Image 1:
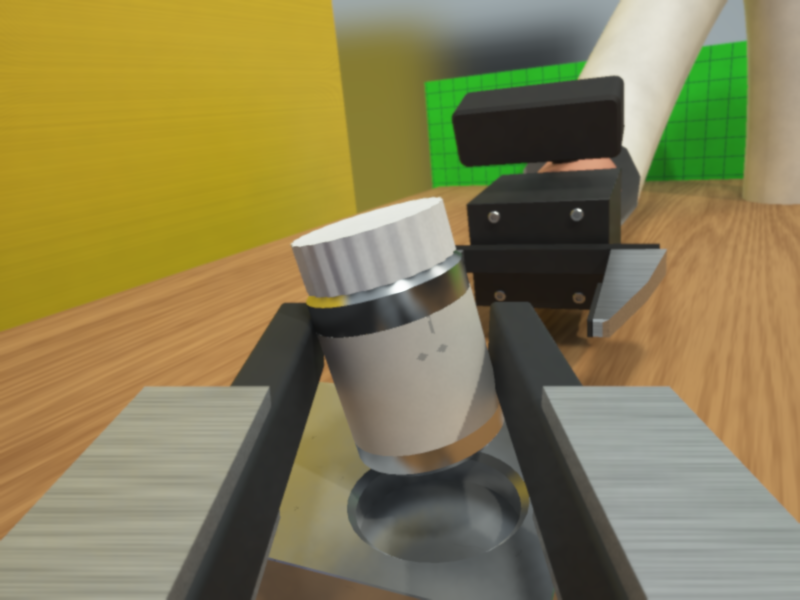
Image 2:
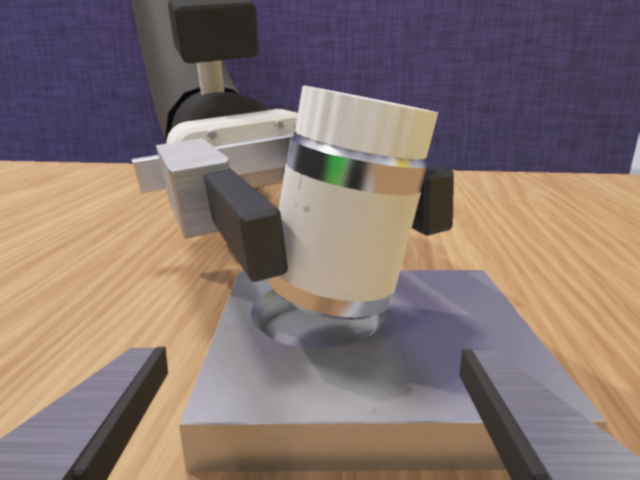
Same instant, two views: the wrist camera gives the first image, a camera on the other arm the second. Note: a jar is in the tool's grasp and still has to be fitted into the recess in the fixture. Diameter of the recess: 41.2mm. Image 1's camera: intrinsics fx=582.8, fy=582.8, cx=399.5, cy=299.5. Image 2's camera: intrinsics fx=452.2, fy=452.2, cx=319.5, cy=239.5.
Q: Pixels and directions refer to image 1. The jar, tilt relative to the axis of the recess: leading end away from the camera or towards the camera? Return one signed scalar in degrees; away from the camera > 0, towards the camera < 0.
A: -2
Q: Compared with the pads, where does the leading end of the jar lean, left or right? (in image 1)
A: Right
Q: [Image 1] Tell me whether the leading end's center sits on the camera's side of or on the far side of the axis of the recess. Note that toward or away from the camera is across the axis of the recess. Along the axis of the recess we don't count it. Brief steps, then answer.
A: Image 1: leading end at (432, 435), recess at (436, 496)
Image 2: leading end at (328, 291), recess at (318, 309)
Let g be the gap along the axis, d the offset away from image 1's camera, and s the offset to the right in image 1
s ≈ 0.3 mm
In image 1 it looks 14.9 mm out along the axis: 0.8 g + 0.59 d = 14.9
In image 2 it looks 5.6 mm out along the axis: 0.87 g - 0.46 d - 0.19 s = 5.6
Solving: g = 11.6 mm, d = 9.6 mm
Final answer: Far side
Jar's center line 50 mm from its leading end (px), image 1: (376, 253)
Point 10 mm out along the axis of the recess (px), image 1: (433, 461)
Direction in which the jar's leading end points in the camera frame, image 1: [0.28, 0.93, 0.25]
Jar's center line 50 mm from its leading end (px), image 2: (363, 129)
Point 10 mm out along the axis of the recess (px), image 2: (317, 282)
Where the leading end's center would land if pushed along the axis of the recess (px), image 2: (328, 323)
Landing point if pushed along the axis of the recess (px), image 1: (435, 473)
